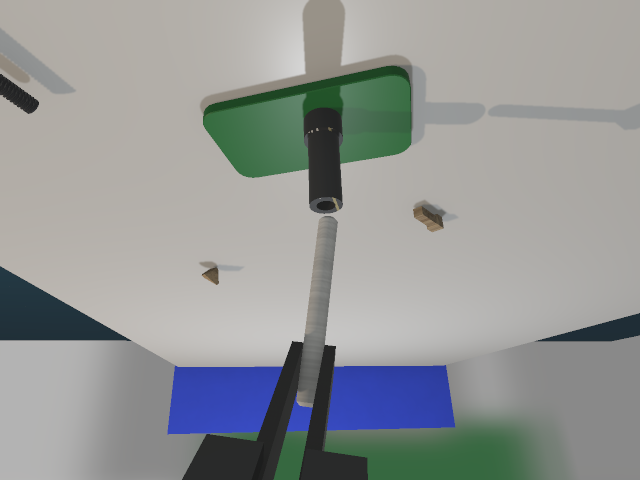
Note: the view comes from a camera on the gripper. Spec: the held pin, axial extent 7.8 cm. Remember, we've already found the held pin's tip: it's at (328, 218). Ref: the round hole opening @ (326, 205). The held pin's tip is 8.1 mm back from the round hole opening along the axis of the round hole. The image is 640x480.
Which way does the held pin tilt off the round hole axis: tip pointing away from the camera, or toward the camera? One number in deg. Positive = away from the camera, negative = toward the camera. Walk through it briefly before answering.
Tip at (328, 218)
50 mm back along its center line: (315, 331)
If it were straight, that would be at (333, 331)
The difference has a component of 1.0 px away from the camera
At about 0.49 px/mm, that's 1.0 / 0.49 = 2.0 mm
Its tail end leans asin(2.0 / 50) = 2° that way, so its tip points toward the camera
=> -2
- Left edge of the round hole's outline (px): (316, 206)
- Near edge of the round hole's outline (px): (325, 200)
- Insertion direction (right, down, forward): [-0.02, -0.92, 0.39]
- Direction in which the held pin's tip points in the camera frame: [0.12, -0.93, 0.34]
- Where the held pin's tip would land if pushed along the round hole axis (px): (327, 202)
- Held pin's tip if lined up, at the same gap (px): (326, 221)
